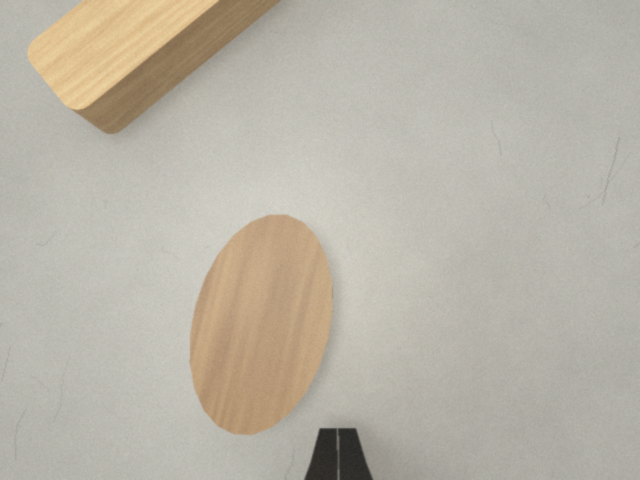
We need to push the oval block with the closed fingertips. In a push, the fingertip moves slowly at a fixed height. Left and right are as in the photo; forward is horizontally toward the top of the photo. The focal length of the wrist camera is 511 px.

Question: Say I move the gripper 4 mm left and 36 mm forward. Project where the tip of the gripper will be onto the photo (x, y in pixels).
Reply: (325, 324)

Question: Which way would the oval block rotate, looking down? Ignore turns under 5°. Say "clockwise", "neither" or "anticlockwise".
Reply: anticlockwise
